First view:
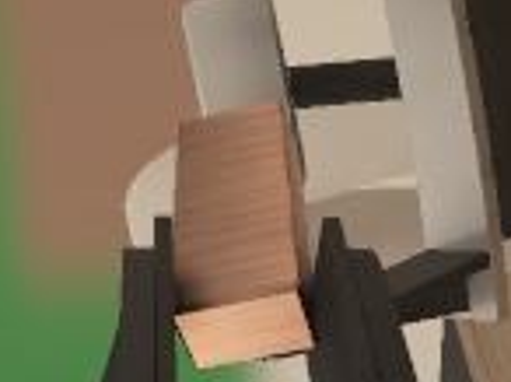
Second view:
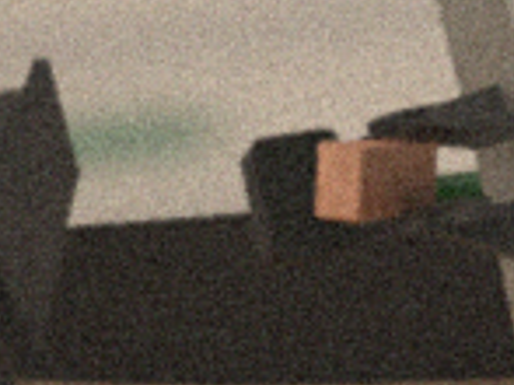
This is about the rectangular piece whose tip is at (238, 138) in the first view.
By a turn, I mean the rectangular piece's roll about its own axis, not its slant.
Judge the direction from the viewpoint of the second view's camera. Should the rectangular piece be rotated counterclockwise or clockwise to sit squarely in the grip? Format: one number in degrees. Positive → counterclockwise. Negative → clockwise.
20
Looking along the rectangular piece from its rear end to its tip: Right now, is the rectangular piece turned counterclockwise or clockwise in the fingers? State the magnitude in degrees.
Counterclockwise, 20°
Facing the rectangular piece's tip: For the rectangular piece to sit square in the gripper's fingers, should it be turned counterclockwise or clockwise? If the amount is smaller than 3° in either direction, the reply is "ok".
Counterclockwise
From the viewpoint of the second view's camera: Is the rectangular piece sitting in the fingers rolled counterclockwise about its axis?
No
